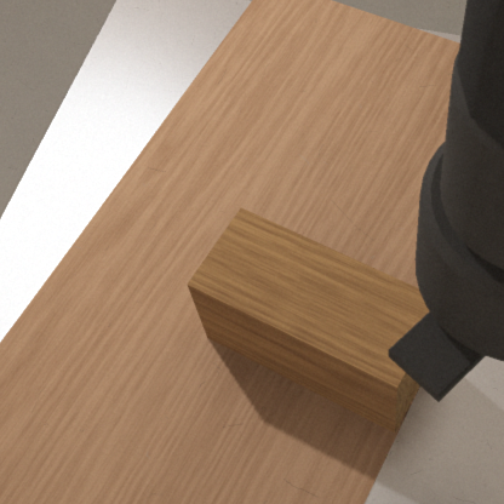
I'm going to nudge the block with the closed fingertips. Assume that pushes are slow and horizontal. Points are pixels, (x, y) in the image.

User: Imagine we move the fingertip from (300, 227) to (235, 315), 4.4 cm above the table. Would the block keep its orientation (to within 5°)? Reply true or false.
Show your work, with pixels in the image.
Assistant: In the image, it goes mostly down.
The center of mass is at (318, 320). Projected to the push's height, it's at (317, 314).
The push's line passes left of the center of mass.
Pushing down, left of the center of mass, turns it counterclockwise.
Answer: false
